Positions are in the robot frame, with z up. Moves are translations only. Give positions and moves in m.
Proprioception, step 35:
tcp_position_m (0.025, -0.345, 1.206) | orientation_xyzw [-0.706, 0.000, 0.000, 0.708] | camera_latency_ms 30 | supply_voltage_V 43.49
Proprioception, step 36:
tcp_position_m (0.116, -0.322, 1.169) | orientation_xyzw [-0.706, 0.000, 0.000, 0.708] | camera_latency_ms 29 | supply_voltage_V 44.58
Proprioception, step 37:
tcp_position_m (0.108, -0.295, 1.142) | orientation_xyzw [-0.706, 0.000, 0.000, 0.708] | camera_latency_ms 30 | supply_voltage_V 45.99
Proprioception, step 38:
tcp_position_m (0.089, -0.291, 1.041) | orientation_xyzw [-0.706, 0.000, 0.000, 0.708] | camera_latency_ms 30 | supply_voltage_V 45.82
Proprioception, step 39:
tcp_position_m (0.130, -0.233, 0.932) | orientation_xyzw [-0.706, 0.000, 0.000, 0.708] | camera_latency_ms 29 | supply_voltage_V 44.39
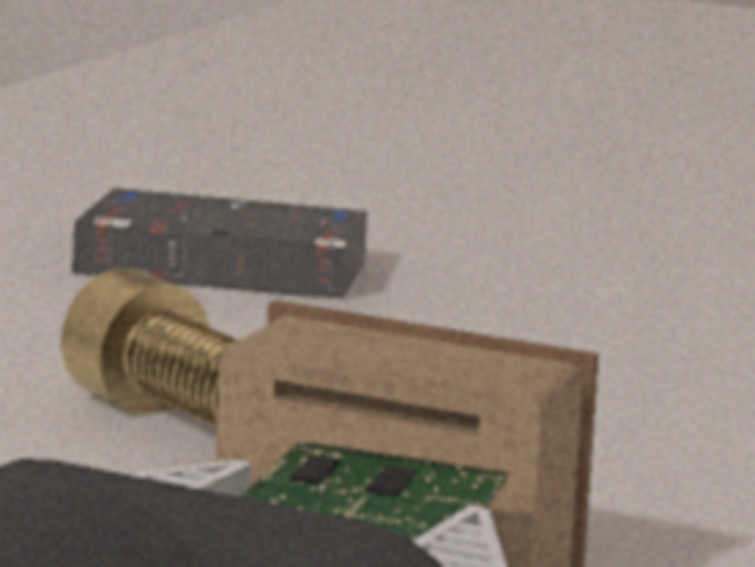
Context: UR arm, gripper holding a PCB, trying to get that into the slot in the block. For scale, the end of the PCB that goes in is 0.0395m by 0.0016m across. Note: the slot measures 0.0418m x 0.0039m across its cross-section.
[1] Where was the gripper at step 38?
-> (0.089, -0.291, 1.041)
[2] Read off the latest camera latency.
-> 29 ms
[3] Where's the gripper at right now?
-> (0.130, -0.233, 0.932)
